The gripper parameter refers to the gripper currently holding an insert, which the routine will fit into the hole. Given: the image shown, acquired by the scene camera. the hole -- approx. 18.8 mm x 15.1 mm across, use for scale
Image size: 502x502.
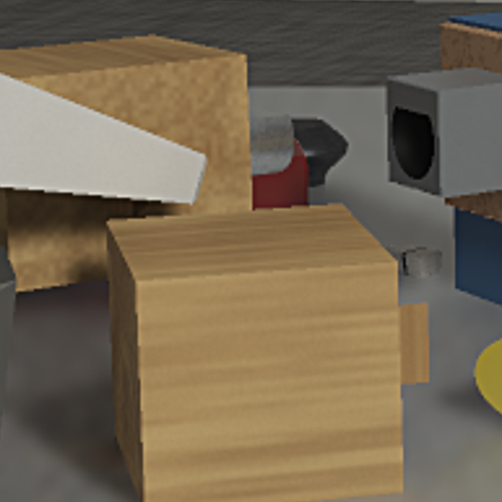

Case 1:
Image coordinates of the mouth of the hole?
(412, 137)

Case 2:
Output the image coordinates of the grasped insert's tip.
(277, 132)

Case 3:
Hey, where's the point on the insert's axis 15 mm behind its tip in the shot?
(213, 140)

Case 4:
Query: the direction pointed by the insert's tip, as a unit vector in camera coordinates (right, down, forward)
[0.85, -0.08, 0.52]

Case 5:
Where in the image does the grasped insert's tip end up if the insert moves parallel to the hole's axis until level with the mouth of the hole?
(395, 118)

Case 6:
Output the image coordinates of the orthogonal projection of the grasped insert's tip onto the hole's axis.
(293, 152)

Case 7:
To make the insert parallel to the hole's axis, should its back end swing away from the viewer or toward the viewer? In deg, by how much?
0°

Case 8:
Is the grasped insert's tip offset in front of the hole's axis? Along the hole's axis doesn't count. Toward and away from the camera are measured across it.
No

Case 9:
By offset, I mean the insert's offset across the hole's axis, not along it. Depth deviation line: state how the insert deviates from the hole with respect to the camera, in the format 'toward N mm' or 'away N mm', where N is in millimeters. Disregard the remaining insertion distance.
away 6.6 mm

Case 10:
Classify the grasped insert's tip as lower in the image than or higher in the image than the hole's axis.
Higher

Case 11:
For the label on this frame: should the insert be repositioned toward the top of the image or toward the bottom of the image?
Bottom
